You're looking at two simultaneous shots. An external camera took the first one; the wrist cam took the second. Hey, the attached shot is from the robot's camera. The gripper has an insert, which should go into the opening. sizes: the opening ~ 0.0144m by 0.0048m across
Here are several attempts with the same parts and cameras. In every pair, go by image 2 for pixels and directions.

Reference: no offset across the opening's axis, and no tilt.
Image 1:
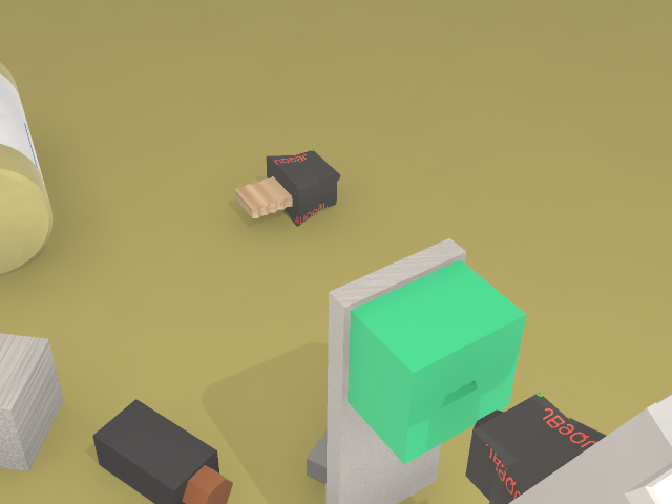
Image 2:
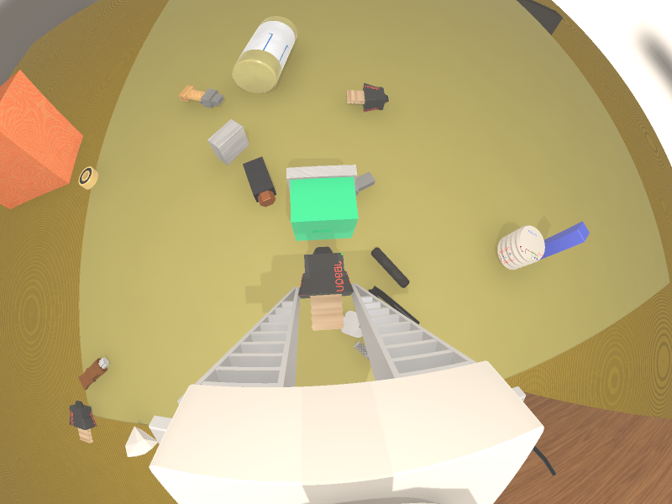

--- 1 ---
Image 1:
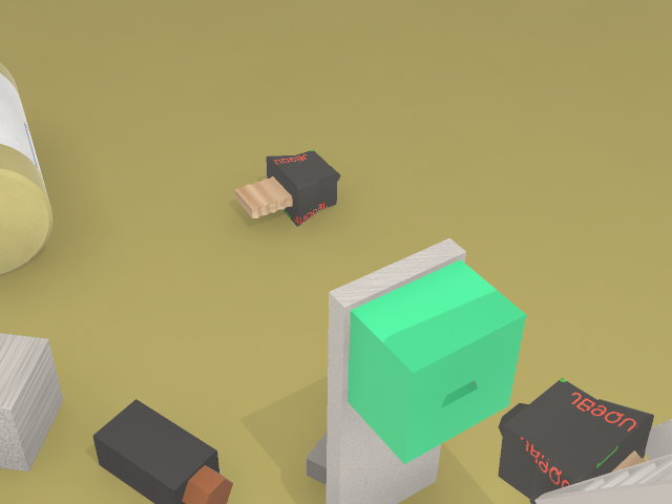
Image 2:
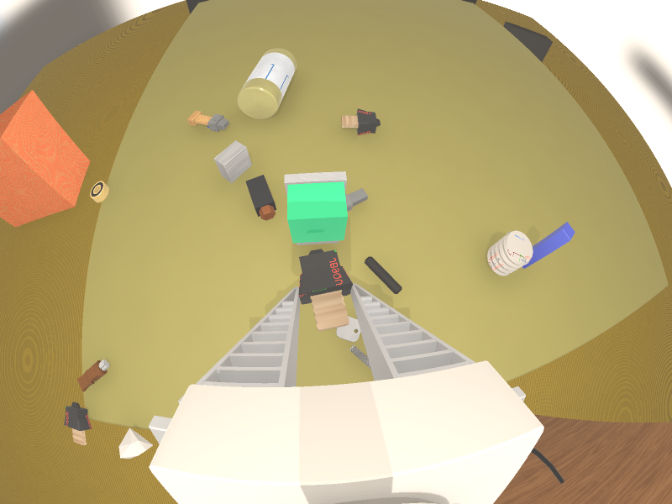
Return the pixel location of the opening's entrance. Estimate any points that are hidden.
(315, 231)

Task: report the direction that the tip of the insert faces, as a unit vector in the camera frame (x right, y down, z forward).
[-0.22, -0.88, 0.43]
